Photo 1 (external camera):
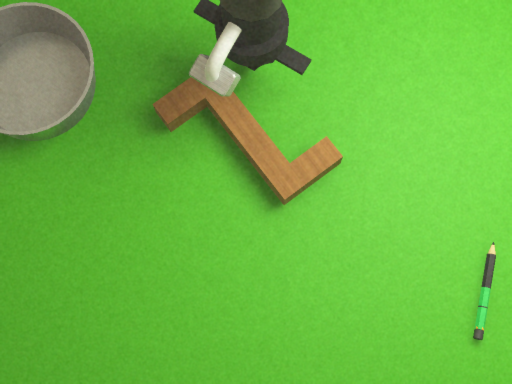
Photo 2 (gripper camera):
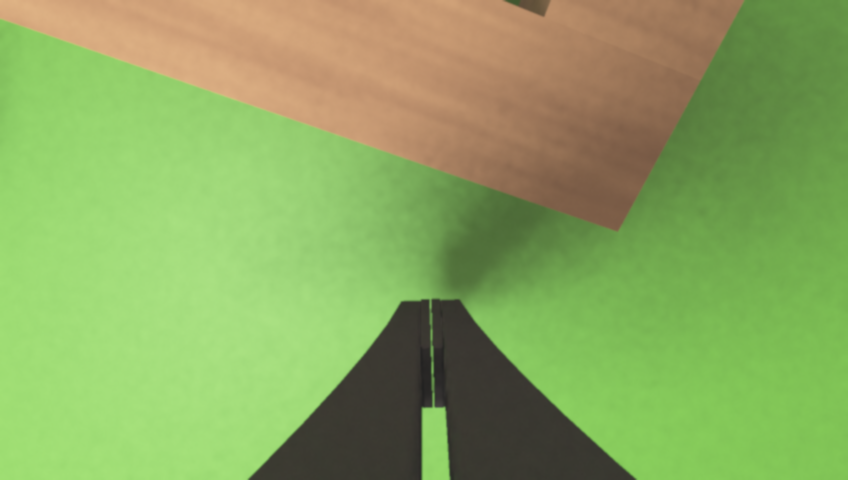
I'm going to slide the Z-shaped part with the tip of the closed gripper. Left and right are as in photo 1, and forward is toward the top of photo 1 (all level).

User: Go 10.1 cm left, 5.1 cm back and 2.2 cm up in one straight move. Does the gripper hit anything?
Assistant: Yes.
